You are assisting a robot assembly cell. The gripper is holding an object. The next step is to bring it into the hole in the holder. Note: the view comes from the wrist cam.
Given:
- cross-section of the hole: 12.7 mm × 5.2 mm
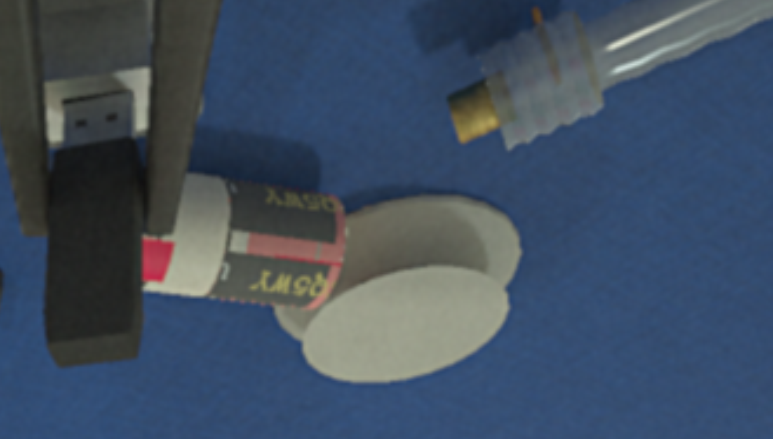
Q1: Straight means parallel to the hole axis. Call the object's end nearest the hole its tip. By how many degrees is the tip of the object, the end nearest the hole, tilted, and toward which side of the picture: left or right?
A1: 3° to the right
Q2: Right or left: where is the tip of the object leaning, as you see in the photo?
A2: right
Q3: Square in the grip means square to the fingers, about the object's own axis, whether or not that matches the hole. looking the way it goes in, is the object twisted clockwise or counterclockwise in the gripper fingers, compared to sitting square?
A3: counterclockwise
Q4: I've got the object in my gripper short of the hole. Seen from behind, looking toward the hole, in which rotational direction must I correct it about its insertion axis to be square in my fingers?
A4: Clockwise
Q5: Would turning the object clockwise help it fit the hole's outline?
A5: Yes.
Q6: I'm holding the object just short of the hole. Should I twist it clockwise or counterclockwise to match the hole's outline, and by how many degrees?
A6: Clockwise, 6 degrees.
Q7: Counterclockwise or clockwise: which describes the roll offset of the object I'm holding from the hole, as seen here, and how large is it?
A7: Counterclockwise, 6°.
